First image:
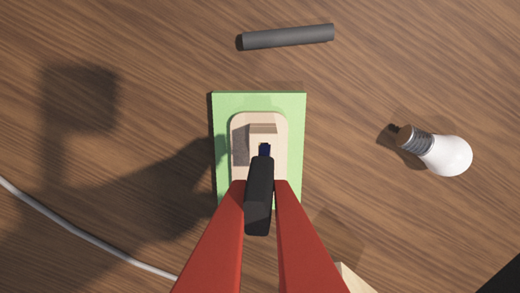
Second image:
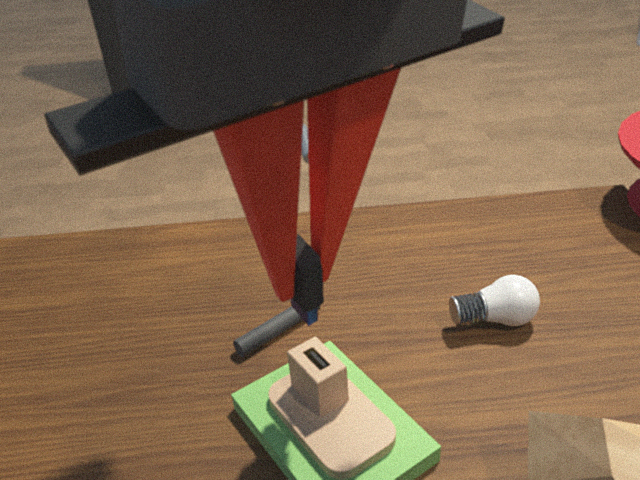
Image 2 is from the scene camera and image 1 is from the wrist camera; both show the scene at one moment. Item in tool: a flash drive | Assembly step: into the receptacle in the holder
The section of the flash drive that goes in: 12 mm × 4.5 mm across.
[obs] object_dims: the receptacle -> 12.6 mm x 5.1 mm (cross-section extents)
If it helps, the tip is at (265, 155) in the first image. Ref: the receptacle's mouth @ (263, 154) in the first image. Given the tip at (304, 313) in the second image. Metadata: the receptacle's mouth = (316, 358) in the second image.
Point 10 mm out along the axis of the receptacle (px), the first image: (263, 162)
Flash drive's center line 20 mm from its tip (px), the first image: (261, 186)
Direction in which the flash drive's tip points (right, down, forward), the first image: [0.10, -0.53, 0.84]
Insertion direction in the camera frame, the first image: [0.00, -0.34, 0.94]
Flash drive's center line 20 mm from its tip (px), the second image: (301, 280)
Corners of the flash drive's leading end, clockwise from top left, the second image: (290, 305), (300, 299), (318, 320), (308, 326)
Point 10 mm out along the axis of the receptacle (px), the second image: (314, 339)
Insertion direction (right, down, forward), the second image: [0.06, 0.81, 0.58]
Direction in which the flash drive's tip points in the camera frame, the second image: [0.02, 0.67, 0.75]
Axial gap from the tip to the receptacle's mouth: 18 mm
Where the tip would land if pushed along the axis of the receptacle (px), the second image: (308, 348)
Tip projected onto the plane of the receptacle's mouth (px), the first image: (264, 141)

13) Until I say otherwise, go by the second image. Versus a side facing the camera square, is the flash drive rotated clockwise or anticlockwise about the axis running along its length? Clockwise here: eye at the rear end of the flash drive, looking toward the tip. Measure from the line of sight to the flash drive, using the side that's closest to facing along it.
Anticlockwise

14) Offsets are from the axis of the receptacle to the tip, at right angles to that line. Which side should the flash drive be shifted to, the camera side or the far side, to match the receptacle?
The camera side, 6 mm.

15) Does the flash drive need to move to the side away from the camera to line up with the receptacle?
No

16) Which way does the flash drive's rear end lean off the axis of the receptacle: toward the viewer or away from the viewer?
Toward

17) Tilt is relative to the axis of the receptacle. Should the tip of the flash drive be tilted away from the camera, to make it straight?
No

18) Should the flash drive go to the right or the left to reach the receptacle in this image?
The right

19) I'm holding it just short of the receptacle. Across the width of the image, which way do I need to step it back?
To the right.
